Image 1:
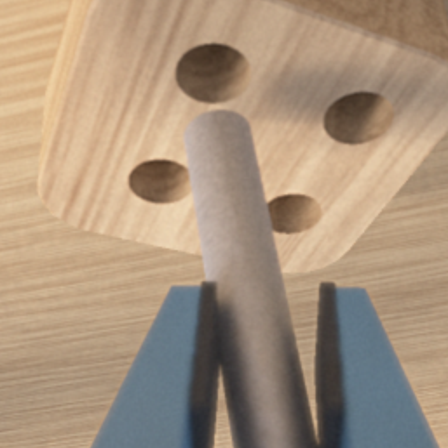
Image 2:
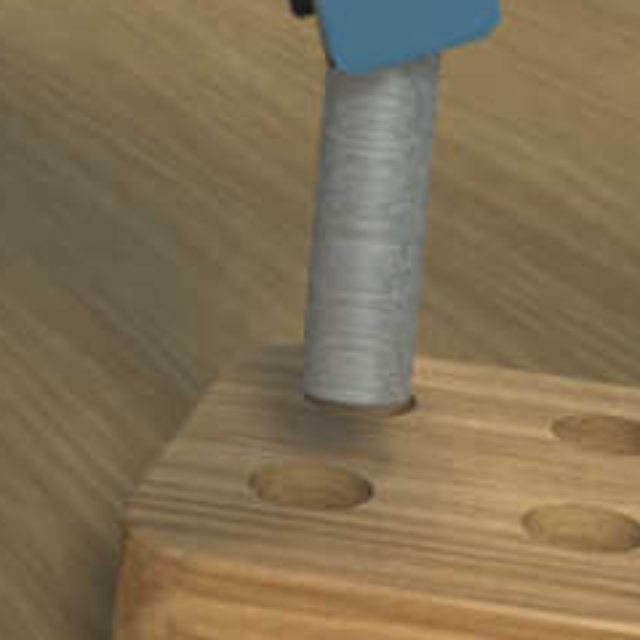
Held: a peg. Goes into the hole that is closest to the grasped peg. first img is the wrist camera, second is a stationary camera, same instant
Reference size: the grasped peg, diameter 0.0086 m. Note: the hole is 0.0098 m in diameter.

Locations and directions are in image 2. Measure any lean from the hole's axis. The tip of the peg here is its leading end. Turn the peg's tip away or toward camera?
away
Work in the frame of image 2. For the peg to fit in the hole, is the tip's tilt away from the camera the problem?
No
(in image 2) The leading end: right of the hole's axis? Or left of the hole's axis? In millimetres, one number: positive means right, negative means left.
3
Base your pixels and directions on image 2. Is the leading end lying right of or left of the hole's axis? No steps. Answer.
right
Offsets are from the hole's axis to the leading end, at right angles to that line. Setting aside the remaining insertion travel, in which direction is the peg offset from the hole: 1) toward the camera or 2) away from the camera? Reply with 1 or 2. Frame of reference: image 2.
2
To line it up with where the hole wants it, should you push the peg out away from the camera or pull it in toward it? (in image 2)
Pull in
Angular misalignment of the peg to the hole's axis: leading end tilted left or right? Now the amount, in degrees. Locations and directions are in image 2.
right, 1°
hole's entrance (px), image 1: (213, 74)
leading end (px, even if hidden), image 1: (216, 129)
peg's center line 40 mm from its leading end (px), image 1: (267, 405)
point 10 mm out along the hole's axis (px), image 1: (215, 131)
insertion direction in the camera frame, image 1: [-0.06, -0.88, 0.48]
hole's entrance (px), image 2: (311, 485)
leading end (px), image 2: (354, 403)
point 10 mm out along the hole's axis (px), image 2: (322, 364)
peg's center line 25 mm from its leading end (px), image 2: (381, 84)
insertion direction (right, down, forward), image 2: [-0.10, 0.97, 0.23]
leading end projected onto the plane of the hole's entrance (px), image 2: (346, 485)
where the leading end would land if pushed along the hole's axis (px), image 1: (214, 91)
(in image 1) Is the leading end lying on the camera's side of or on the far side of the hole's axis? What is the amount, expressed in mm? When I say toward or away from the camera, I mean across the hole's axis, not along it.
far side, 3 mm
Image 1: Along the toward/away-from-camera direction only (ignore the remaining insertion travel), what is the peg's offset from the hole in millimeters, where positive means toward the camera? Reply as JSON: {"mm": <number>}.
{"mm": -3}
